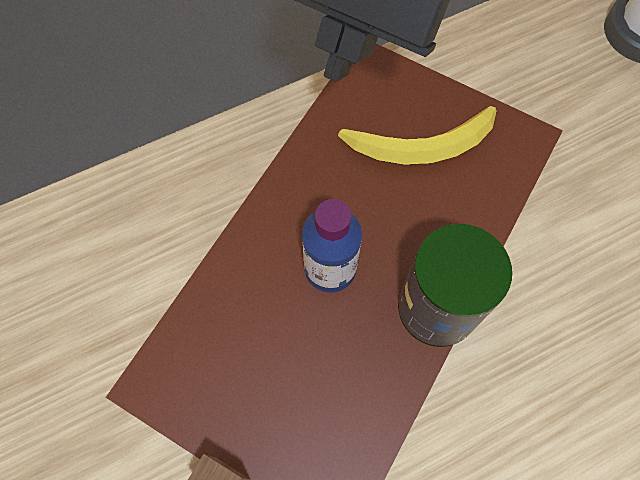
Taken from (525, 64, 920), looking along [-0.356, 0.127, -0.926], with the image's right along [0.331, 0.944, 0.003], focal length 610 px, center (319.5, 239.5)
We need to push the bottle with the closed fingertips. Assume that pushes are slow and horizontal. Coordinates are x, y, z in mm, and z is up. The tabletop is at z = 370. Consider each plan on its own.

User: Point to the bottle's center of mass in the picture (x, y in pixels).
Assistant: (331, 248)

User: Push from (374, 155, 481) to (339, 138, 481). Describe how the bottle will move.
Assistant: It starts to tip over.

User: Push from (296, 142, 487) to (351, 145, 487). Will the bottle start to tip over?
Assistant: Yes.
